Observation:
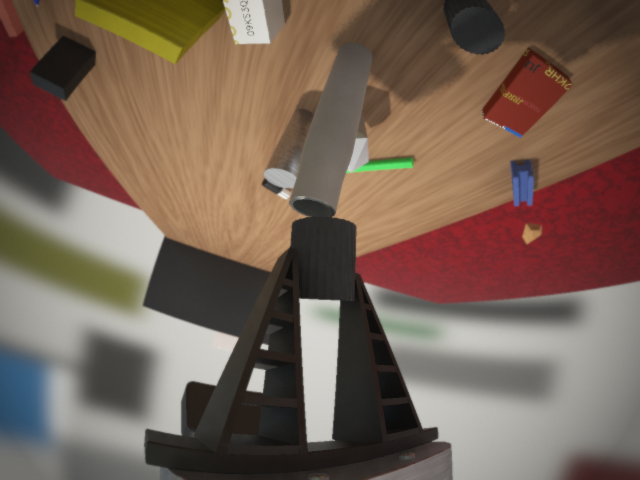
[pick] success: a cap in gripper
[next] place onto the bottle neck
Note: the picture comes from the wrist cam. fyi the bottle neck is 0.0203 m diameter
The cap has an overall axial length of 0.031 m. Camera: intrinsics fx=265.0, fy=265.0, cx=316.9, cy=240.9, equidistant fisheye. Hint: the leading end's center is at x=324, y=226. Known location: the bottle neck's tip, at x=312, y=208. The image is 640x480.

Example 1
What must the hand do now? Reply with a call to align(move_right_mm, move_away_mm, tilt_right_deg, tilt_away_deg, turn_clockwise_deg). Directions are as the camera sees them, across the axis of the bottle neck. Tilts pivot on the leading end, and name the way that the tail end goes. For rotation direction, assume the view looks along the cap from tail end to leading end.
align(-6.8, -3.7, -11, -4, 0)
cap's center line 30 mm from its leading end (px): x=320, y=297
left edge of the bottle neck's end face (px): x=289, y=203
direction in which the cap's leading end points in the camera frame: [0.05, -0.98, 0.21]
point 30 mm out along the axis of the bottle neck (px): x=293, y=277
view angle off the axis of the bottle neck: 66°
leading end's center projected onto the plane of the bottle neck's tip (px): x=326, y=216
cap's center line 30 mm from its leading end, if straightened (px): x=307, y=294
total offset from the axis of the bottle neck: 7.7 mm
